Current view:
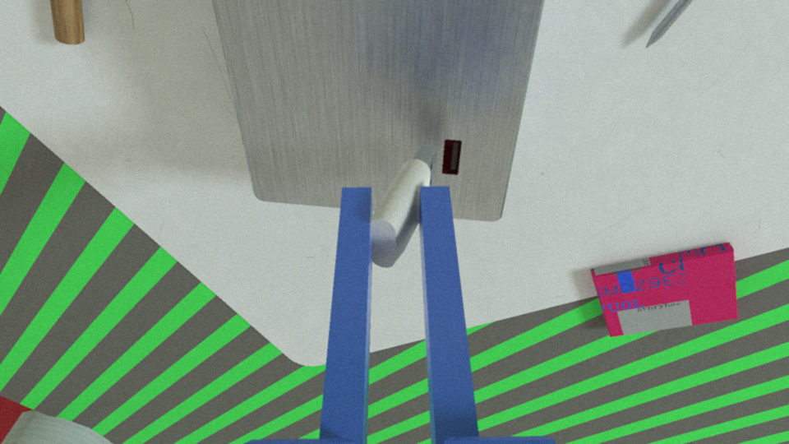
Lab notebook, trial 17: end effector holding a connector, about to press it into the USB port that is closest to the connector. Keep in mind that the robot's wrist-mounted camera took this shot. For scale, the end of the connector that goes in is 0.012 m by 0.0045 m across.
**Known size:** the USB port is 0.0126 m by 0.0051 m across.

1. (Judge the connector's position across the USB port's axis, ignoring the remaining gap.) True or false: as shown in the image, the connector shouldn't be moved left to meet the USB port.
True

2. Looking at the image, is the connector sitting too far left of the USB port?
Yes

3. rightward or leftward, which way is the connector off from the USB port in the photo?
leftward

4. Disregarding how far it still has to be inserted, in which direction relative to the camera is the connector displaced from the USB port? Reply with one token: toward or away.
toward

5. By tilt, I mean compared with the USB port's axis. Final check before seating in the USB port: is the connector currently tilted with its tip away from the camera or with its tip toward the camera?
It is tilted with its tip 5° away from the camera.

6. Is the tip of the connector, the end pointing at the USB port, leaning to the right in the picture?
Yes

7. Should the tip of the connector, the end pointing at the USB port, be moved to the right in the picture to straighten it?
No
